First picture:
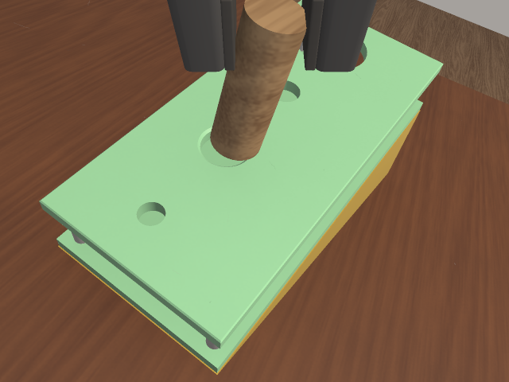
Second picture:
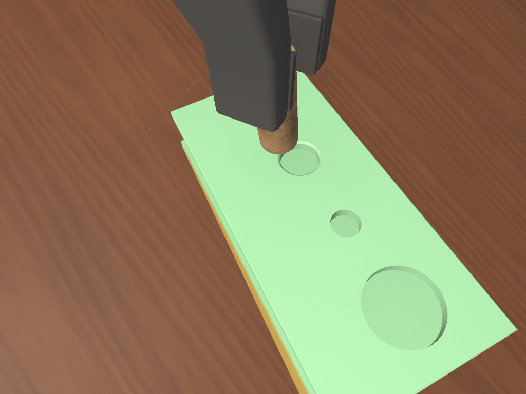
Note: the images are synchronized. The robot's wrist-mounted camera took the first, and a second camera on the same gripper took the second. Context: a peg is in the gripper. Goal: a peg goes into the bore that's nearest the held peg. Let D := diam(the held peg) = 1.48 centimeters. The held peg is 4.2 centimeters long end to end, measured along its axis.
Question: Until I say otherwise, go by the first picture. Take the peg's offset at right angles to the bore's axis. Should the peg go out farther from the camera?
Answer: Yes
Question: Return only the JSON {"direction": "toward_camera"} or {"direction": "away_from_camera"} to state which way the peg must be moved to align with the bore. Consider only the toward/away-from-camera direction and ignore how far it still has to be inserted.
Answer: {"direction": "away_from_camera"}
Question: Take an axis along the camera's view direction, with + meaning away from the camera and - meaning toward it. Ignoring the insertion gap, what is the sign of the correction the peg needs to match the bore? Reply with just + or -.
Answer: +
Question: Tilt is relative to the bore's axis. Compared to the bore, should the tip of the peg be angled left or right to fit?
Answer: Right.
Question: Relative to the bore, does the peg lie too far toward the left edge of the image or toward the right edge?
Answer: It lies too far toward the right edge.
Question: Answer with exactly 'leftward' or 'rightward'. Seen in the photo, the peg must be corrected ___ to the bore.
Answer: leftward
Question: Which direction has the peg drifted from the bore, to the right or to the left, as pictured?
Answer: It has drifted to the right.
